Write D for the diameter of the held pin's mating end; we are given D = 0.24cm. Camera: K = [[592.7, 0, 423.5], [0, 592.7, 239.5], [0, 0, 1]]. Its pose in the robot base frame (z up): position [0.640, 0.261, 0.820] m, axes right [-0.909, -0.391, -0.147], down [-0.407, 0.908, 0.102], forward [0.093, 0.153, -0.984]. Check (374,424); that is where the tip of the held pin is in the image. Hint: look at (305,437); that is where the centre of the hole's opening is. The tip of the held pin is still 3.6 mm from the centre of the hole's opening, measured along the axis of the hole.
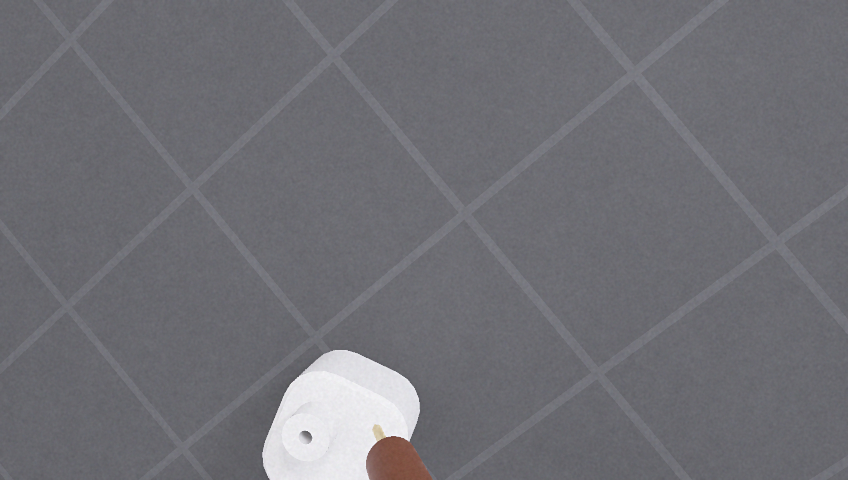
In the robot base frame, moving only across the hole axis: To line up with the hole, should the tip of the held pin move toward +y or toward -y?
+y
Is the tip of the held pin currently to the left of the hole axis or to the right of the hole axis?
right
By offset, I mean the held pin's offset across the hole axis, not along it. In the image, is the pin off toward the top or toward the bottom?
Top
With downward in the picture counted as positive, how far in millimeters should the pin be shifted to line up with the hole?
+6 mm
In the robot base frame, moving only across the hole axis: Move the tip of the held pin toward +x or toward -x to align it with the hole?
+x
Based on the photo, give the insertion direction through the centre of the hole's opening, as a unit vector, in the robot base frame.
[0.00, 0.00, -1.00]
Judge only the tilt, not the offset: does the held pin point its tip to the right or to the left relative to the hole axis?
left
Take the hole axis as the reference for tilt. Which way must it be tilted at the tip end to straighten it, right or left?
right
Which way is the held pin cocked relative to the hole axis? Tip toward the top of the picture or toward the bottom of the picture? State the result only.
down
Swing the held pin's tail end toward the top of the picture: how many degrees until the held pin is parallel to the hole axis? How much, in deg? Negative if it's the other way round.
-5
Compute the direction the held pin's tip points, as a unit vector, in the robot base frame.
[0.29, 0.23, -0.93]
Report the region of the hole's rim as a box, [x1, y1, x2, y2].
[298, 430, 312, 444]
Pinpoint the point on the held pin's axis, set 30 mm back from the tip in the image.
(396,471)
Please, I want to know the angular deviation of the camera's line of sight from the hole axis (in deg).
31°
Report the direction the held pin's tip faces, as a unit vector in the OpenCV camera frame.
[-0.22, -0.01, 0.98]
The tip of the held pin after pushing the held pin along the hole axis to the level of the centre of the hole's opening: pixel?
(378,419)
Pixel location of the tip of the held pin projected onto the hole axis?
(300,443)
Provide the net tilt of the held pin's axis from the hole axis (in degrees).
22°
